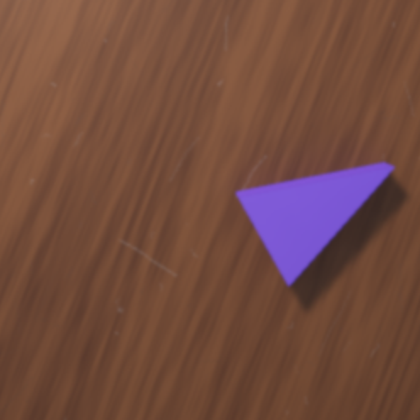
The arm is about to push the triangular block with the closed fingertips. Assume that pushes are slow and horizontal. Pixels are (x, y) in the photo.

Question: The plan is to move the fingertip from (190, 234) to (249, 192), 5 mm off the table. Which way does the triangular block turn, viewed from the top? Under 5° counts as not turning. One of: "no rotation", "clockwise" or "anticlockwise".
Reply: clockwise
